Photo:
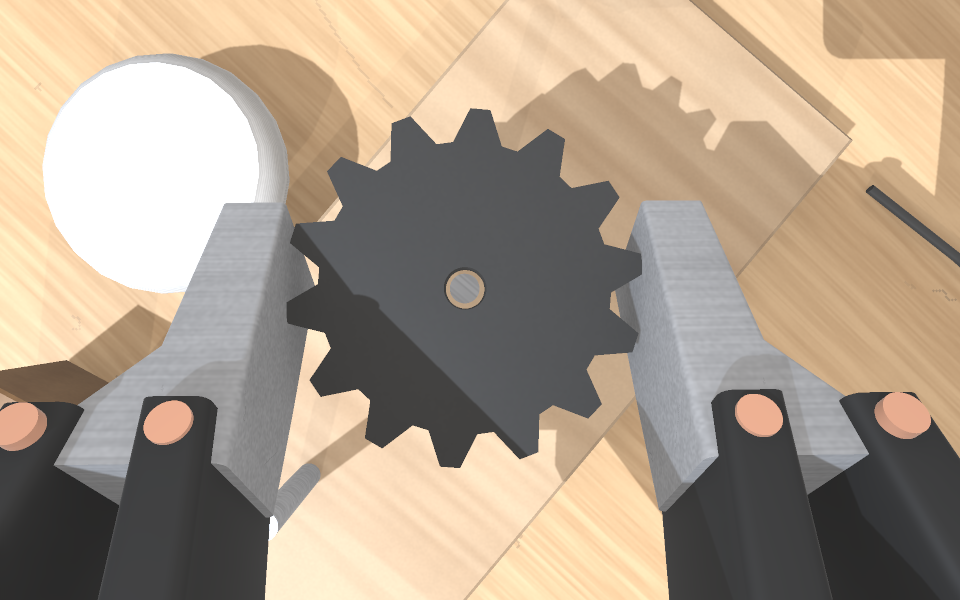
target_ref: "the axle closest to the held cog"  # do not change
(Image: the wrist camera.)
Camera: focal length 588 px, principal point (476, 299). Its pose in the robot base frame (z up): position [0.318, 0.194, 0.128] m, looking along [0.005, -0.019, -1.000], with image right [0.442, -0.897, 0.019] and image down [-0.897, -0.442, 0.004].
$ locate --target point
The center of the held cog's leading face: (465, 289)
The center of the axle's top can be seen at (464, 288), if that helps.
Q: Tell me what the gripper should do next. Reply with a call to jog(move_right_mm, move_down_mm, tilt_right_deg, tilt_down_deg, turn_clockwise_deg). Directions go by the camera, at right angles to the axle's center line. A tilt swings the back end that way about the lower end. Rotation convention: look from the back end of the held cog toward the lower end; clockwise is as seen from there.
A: jog(-0.1, -0.3, 0, 0, 0)
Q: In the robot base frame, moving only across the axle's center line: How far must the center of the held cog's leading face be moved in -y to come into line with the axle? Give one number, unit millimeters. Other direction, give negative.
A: -0.2
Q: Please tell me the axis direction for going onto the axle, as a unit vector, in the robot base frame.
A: [0.00, 0.00, -1.00]
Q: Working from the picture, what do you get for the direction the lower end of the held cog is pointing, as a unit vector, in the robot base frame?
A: [0.00, 0.00, -1.00]
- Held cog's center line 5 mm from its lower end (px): (465, 288)
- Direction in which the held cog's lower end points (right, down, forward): [-0.02, 0.00, 1.00]
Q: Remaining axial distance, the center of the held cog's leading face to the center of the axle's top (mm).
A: Can't tell exactly from nearly end-on: probably 6 to 17 mm. A side view would settle it.
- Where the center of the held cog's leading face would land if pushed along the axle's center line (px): (465, 290)
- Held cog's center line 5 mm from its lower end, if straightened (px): (465, 288)
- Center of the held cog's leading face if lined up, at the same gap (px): (464, 287)
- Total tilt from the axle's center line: 0°
